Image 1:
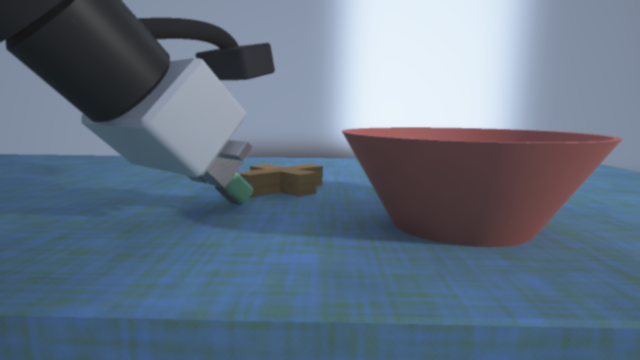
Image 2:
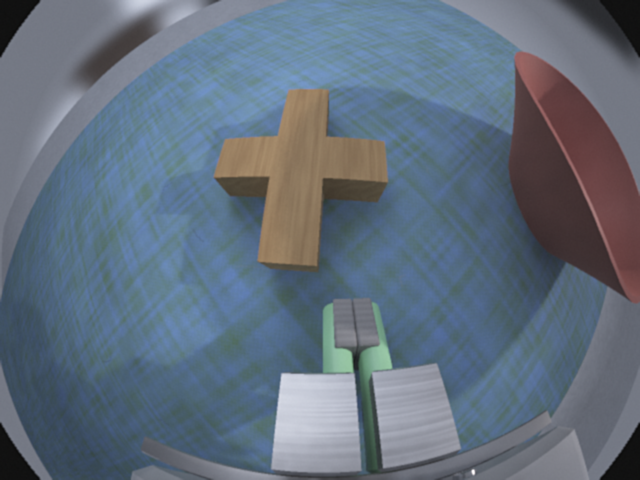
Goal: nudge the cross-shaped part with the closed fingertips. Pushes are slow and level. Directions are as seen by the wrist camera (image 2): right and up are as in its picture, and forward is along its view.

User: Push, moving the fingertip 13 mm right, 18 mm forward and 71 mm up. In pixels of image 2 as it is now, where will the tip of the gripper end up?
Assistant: (371, 157)

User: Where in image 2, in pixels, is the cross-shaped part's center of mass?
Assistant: (301, 167)

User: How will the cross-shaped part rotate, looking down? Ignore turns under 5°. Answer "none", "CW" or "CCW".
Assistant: CCW

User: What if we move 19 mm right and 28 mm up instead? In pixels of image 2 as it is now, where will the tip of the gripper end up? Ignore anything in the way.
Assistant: (396, 244)

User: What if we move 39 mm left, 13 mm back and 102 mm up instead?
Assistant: (257, 68)

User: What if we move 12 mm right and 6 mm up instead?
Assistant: (380, 298)
